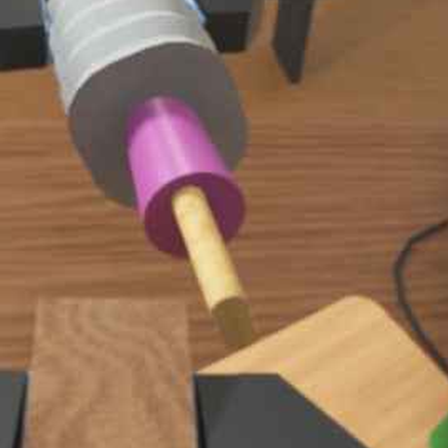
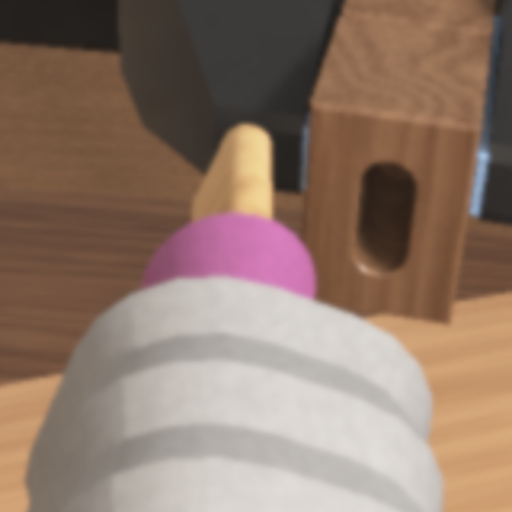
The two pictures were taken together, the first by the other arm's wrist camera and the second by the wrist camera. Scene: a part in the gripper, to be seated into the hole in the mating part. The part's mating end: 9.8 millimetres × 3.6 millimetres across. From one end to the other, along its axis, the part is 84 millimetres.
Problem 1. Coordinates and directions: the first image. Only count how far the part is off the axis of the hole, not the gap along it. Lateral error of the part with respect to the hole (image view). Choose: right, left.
Right
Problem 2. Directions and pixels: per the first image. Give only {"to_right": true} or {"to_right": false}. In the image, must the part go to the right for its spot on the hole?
{"to_right": false}
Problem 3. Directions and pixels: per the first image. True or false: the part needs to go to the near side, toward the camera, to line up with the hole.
False
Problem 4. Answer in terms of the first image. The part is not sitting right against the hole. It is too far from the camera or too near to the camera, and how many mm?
Too near to the camera, by 2.1 mm.
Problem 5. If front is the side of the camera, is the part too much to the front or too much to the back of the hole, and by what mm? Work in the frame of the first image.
Too much to the front, 2.1 mm.
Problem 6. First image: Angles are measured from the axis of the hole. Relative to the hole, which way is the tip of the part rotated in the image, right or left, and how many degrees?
Right, 11 degrees
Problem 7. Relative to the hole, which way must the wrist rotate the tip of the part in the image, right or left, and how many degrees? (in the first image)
Left, 11 degrees
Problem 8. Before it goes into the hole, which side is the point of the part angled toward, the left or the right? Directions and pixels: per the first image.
It's angled toward the right.
